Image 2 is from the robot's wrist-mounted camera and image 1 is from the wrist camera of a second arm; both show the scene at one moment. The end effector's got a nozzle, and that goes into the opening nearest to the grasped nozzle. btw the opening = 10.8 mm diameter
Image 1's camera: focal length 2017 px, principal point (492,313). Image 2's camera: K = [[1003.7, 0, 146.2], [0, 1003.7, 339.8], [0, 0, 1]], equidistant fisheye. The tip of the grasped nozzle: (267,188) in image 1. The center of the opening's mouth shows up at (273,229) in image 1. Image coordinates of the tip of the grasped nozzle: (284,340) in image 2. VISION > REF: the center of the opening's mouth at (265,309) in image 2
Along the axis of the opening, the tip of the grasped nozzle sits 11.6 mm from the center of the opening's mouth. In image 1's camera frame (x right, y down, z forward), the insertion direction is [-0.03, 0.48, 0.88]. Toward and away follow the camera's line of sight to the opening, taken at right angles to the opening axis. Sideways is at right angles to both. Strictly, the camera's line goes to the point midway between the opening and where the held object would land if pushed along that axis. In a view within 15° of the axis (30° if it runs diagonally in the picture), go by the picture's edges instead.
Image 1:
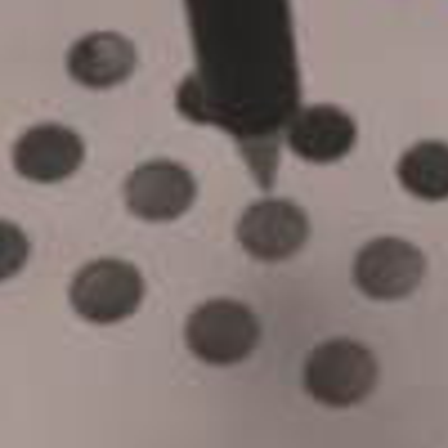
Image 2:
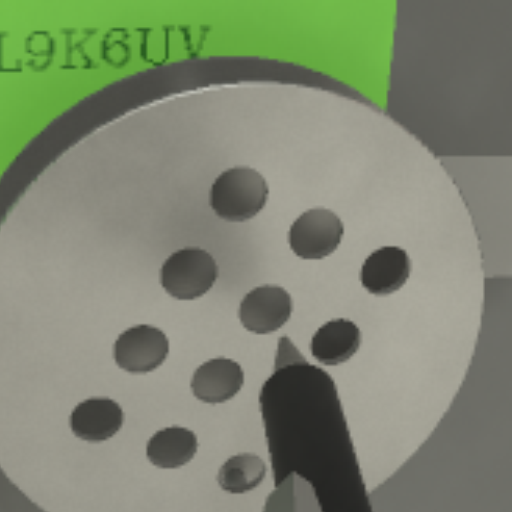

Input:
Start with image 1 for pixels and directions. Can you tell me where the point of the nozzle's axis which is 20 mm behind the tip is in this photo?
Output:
(251,88)
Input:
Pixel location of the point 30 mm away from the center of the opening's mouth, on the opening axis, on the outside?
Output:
(258,112)
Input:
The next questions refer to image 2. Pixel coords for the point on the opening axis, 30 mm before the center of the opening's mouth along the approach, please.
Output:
(314,394)
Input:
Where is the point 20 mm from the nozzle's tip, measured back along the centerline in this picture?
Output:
(299,403)
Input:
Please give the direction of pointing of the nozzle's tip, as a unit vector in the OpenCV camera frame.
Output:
[-0.02, -0.53, 0.85]
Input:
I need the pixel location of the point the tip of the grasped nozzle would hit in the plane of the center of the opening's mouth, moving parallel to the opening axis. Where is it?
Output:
(266,310)
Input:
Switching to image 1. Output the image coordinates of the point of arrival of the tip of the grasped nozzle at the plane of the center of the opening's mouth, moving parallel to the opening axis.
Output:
(272,230)
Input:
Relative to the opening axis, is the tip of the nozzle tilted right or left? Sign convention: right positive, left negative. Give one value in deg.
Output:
1.3
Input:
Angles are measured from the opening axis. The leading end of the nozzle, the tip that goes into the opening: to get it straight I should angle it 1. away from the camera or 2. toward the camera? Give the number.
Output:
1
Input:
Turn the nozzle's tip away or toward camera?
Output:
away
